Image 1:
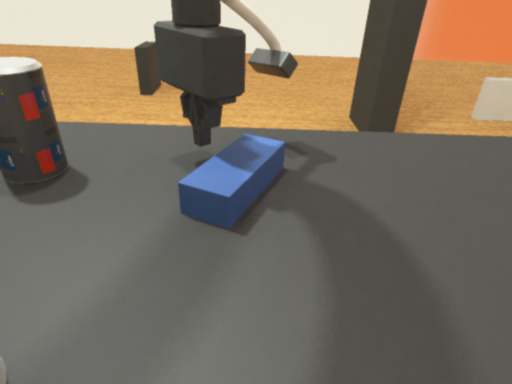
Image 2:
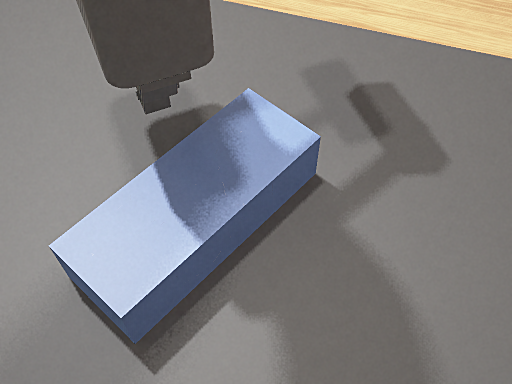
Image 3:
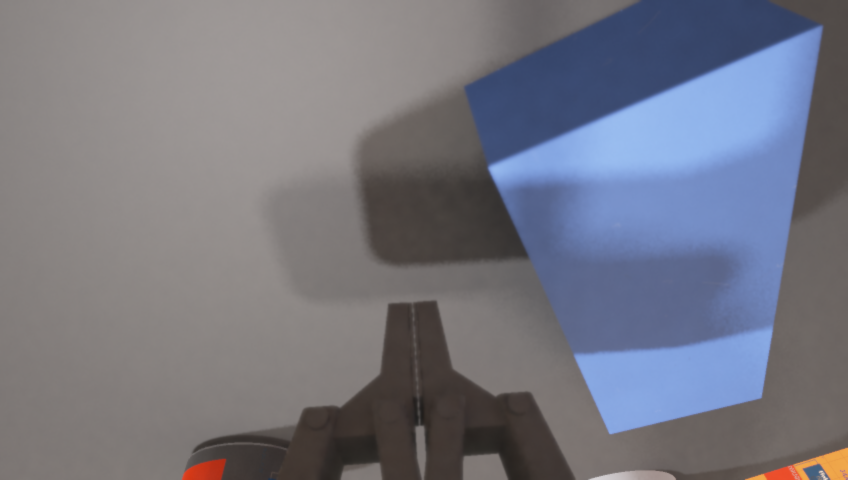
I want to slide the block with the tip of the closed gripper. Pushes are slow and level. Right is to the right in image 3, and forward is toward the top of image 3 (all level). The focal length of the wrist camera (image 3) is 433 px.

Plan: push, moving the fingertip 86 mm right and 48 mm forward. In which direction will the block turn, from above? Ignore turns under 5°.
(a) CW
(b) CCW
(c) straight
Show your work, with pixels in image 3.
The push goes from (413, 319) to (812, 163).
In image 3, it goes mostly right.
The center of mass is at (641, 273). Projected to the push's height, it's at (659, 303).
The push's line passes above the center of mass.
Pushing right, above the center of mass, turns it clockwise.
Answer: a
